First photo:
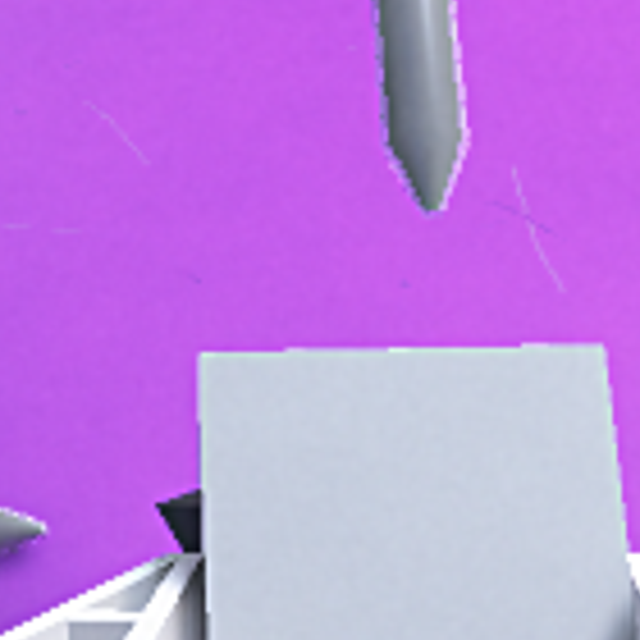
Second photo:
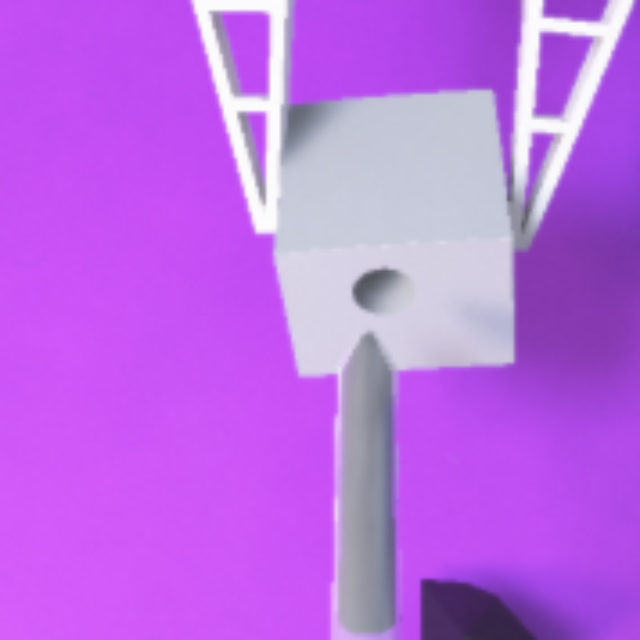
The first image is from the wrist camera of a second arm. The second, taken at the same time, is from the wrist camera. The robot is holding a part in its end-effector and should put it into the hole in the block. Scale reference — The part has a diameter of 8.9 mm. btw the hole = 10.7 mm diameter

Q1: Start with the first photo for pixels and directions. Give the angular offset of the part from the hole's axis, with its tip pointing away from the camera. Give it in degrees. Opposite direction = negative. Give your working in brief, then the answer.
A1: Tip at [432, 214]
20 mm back along its center line: [417, 49]
If it were straight, that would be at [417, 49]
The difference has a component of 0.1 px toward the camera
At about 5.05 px/mm, that's 0.1 / 5.05 = 0.0 mm
Its rear end leans asin(0.0 / 20) = 0° that way
Answer: 0
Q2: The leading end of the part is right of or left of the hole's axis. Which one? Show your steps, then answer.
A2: Tip at [432, 214], hole at [414, 387]
Gap along the axis ≈ 16.3 mm
Pushed straight in, it lands at [444, 362]
Its miss has a component of 32.2 px right
Scale that way ≈ 10.1 px/mm
Offset = 32.2 / 10.1 = 3.2 mm
Answer: Right
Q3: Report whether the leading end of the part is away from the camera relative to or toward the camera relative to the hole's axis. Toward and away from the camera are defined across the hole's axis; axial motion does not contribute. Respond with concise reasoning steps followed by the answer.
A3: The first photo: tip at [432, 214], hole at [414, 387]
The second photo: tip at [367, 333], hole at [384, 292]
Let g be the gap along the axis, d the offset away from the first photo's camera, and s the offset to the right in the first photo
s ≈ 3.2 mm
In the first photo it looks 17.4 mm out along the axis: 0.94 g - 0.35 d = 17.4
In the second photo it looks 6.5 mm out along the axis: 0.68 g + 0.73 d - 0.06 s = 6.5
Solving: g = 16.3 mm, d = -6.0 mm
Answer: Toward
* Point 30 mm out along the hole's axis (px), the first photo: [394, 130]
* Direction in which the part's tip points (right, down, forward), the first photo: [0.07, 0.96, -0.28]
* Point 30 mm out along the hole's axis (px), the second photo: [385, 424]
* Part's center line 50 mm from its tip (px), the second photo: [366, 602]
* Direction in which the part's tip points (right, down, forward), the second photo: [0.01, -0.85, 0.53]
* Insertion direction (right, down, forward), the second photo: [0.01, -0.85, 0.52]
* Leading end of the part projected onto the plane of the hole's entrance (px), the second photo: [367, 265]
